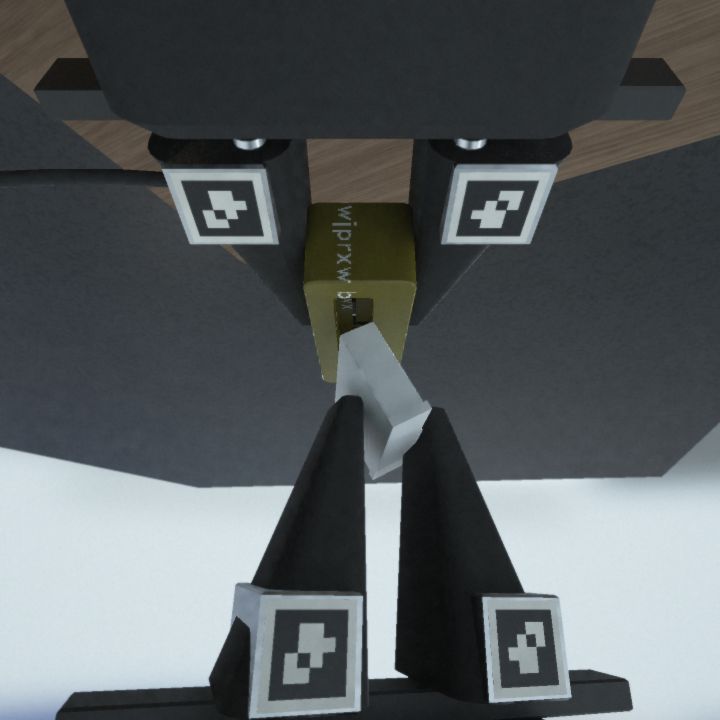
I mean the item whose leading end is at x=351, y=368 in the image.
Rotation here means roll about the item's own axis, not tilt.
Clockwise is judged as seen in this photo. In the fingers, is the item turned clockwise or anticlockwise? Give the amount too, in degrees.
anticlockwise, 16.9 deg

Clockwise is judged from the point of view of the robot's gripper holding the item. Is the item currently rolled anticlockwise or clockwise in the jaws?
anticlockwise

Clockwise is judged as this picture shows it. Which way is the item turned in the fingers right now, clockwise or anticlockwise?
anticlockwise

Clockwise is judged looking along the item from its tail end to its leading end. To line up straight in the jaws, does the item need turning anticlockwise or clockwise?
clockwise
